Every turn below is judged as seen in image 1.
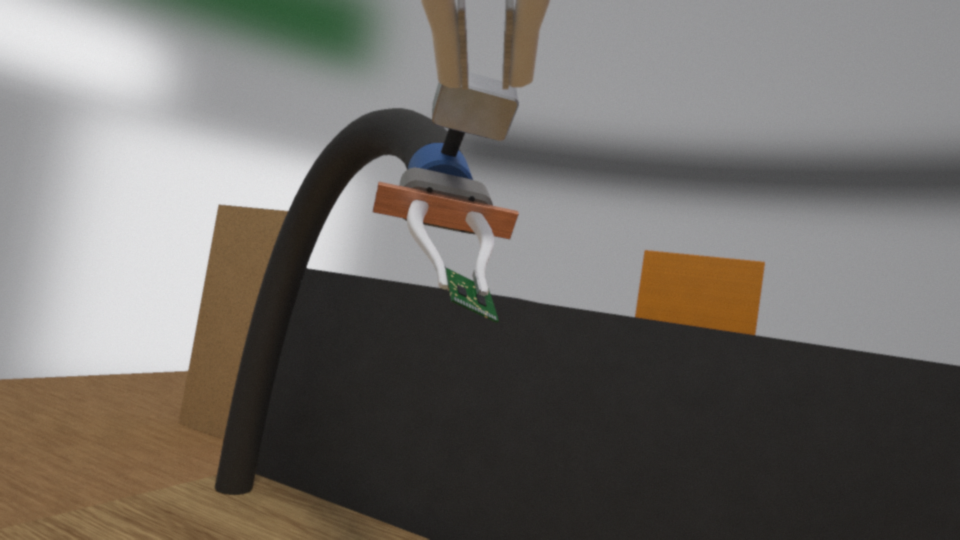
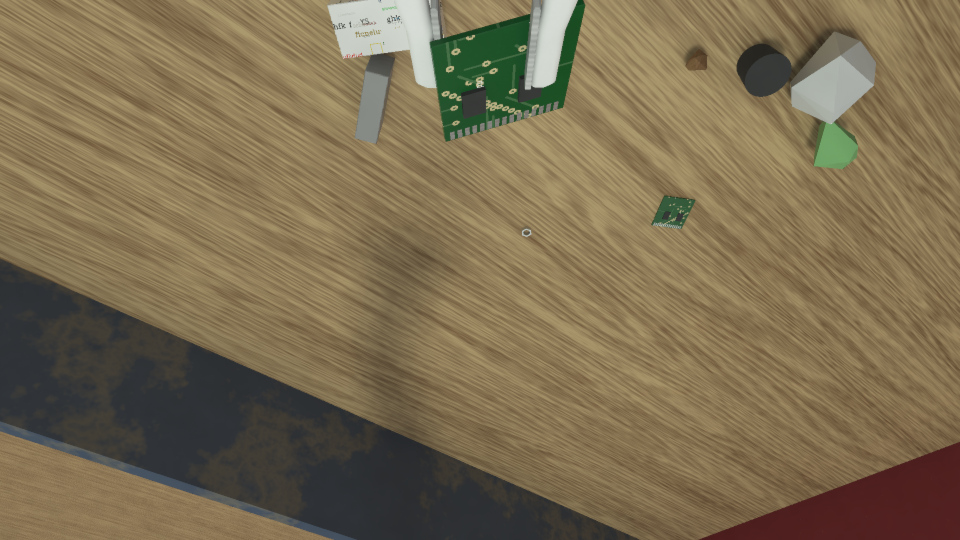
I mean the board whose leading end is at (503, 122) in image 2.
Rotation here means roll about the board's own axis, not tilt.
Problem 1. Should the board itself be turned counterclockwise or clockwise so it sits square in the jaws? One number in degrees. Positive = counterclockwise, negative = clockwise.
+18
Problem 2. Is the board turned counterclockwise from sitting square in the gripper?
No
